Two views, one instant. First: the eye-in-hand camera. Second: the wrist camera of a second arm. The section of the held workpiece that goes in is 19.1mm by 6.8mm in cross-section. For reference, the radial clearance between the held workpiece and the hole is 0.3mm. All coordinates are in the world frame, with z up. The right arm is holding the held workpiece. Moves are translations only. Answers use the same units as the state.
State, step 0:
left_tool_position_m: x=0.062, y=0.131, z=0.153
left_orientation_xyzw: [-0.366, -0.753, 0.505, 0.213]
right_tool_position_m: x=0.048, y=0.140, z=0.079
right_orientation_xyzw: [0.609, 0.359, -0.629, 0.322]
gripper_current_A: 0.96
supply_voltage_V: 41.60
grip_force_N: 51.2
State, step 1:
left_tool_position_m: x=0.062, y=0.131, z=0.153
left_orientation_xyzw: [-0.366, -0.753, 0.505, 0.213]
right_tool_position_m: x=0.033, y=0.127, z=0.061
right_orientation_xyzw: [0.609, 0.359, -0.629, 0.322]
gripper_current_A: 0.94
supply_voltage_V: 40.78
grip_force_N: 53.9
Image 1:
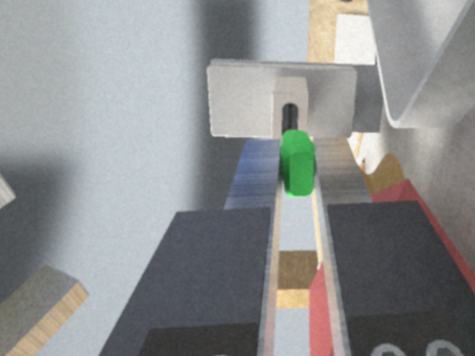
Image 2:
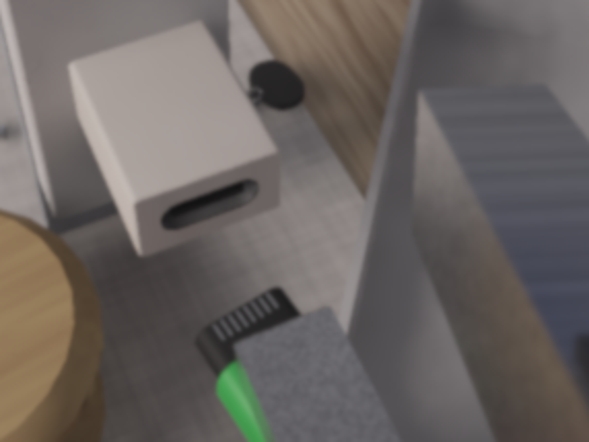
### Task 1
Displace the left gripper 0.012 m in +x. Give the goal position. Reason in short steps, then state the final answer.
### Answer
Now at x=0.062, y=0.131, z=0.153
Move by x=0.012, y=0.000, z=0.000
x: 0.062 + 0.012 = 0.074
y: 0.131 + 0.000 = 0.131
z: 0.153 + 0.000 = 0.153
So: x=0.074, y=0.131, z=0.153
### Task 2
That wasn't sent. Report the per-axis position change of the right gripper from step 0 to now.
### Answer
x=-0.015, y=-0.013, z=-0.018
